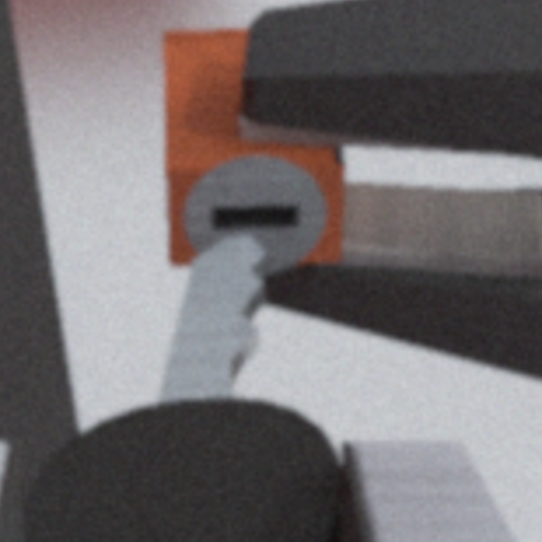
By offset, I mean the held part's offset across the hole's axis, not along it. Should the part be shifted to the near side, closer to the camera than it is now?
No
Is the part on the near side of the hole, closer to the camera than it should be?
Yes
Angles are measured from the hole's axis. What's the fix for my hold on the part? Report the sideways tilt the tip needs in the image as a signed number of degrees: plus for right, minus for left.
-10°
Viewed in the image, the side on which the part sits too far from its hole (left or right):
Left
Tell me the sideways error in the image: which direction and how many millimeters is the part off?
Left, 1 mm
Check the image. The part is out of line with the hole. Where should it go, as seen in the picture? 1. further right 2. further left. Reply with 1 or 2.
1
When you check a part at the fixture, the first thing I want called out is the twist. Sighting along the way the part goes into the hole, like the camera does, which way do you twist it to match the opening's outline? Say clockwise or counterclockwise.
clockwise
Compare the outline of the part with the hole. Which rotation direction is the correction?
Clockwise
